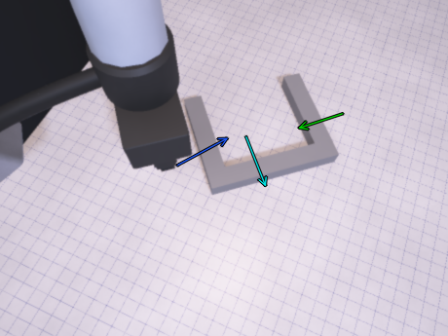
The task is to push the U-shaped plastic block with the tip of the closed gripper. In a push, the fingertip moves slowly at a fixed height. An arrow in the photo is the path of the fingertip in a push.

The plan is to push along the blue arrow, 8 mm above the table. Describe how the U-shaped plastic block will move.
It slides, and turns clockwise by about 5° (seen from above).
